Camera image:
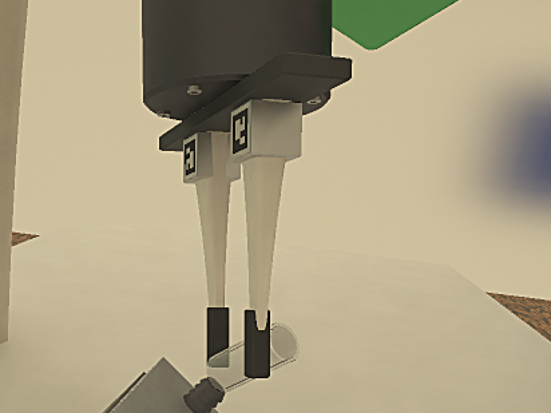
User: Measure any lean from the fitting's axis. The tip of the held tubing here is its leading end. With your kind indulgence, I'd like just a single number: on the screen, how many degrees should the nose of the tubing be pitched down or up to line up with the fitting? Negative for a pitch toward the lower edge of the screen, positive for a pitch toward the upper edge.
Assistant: -11°

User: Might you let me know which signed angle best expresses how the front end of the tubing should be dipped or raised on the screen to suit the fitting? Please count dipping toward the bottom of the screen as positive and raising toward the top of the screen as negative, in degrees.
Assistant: +11°

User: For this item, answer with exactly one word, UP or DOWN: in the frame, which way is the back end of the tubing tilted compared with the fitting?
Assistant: DOWN

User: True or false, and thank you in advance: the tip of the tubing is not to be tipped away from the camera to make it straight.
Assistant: True

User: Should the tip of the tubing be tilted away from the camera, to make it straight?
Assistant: No

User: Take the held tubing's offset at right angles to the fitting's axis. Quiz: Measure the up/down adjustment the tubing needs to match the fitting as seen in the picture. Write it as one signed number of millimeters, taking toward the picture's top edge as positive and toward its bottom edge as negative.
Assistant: -2 mm
